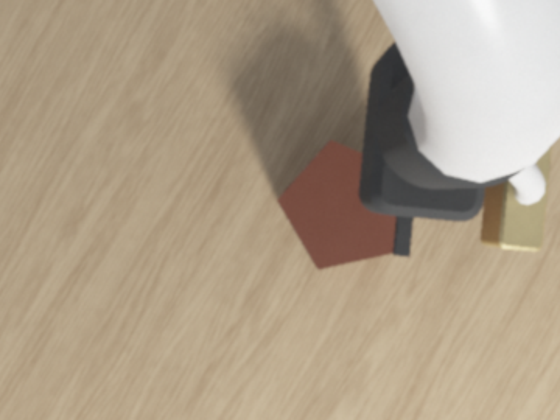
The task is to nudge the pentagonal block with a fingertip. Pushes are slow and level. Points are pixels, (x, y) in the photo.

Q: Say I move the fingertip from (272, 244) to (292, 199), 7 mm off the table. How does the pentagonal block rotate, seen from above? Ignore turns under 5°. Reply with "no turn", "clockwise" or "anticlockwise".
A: clockwise

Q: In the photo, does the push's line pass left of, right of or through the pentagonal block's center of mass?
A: Left of it

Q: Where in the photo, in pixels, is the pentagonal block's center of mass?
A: (342, 206)

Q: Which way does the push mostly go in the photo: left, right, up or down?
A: up
